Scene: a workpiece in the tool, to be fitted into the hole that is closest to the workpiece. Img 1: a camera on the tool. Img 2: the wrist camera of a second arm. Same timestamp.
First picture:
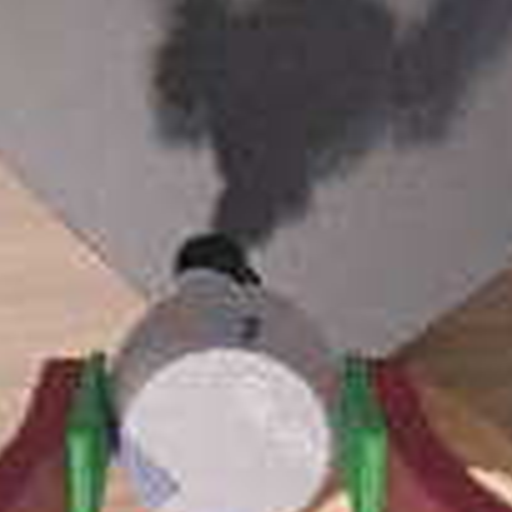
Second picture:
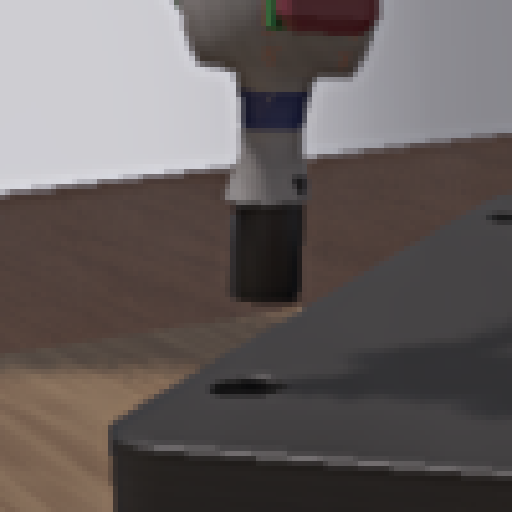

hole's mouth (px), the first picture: [210, 267]
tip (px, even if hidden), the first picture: [225, 290]
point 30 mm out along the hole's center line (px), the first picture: [210, 373]
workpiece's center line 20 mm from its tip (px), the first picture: [225, 345]
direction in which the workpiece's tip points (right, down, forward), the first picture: [0.00, -0.41, 0.91]
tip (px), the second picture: [264, 298]
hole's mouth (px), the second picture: [248, 386]
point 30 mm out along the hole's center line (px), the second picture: [233, 151]
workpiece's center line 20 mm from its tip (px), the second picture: [272, 138]
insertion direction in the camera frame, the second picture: [0.01, 0.94, 0.34]
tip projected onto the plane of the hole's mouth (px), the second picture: [269, 387]
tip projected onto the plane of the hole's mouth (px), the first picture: [225, 253]
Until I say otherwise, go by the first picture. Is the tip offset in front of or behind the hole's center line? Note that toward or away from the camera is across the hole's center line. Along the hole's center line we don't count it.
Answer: in front
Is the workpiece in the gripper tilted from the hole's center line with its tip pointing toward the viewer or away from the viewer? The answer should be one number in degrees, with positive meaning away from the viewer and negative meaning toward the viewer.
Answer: 7.0
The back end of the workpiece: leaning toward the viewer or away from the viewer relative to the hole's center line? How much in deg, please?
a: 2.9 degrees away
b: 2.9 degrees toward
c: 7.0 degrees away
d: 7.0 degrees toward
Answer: d
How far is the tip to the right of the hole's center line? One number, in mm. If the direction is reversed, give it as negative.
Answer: 2
